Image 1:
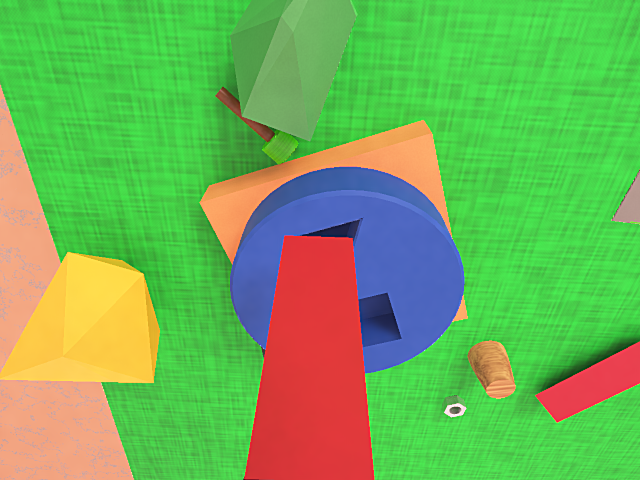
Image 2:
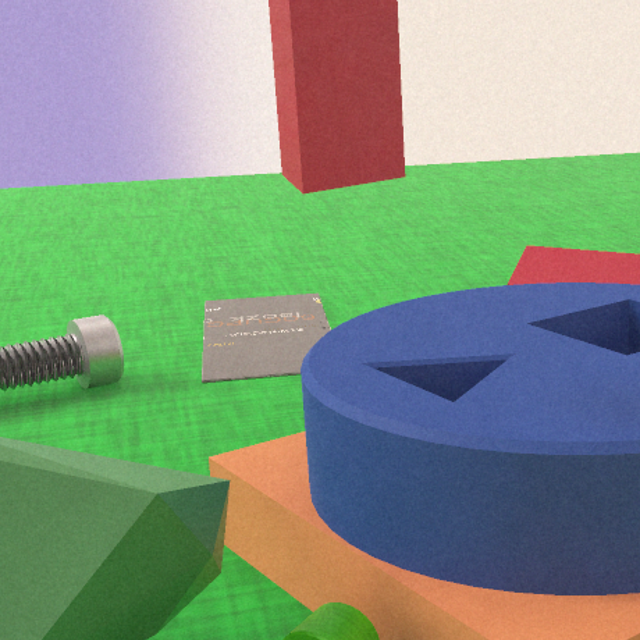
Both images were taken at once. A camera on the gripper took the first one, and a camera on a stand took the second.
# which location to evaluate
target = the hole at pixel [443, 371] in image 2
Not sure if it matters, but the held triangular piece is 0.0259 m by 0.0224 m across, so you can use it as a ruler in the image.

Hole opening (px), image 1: (334, 243)
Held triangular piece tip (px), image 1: (317, 253)
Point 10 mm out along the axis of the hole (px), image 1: (335, 254)
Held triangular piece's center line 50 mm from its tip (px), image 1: (314, 348)
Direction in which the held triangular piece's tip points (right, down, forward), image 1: [0.02, -0.53, 0.85]
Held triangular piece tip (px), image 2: (330, 181)
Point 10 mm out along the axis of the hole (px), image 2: (442, 328)
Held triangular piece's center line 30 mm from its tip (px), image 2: (320, 20)
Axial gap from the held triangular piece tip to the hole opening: 44.4 mm
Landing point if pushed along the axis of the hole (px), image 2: (344, 396)
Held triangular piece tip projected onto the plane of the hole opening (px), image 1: (319, 201)

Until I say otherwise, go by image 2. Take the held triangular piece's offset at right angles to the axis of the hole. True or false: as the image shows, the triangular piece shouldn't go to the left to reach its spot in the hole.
True

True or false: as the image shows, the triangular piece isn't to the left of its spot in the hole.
False

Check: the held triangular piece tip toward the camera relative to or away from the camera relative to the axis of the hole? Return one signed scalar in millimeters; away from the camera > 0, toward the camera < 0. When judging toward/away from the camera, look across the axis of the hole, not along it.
-13.3

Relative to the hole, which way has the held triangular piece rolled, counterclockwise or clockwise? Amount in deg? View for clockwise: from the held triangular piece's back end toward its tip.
Clockwise, 20 degrees
